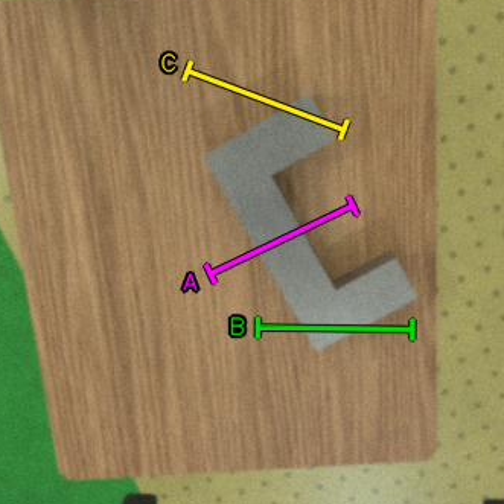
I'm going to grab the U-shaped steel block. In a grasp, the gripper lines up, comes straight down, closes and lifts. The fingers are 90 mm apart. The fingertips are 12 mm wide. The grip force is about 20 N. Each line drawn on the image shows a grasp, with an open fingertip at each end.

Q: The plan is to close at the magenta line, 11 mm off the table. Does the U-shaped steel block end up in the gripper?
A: Yes.
